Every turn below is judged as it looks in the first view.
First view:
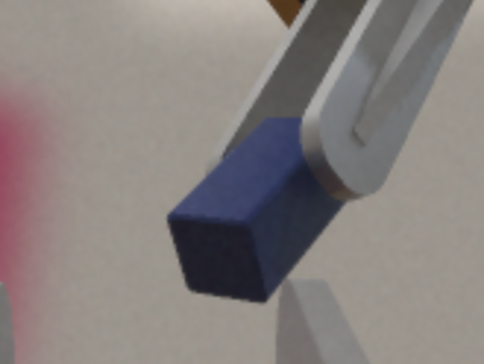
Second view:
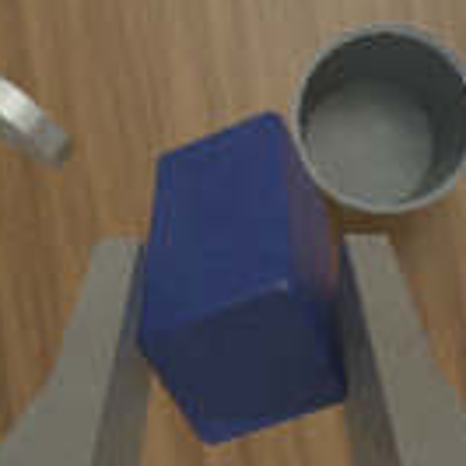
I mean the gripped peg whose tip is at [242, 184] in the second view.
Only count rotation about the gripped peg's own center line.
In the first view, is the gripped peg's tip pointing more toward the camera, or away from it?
Toward

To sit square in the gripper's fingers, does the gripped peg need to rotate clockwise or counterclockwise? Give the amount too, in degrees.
Counterclockwise, 24°

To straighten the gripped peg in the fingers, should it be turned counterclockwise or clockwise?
Counterclockwise
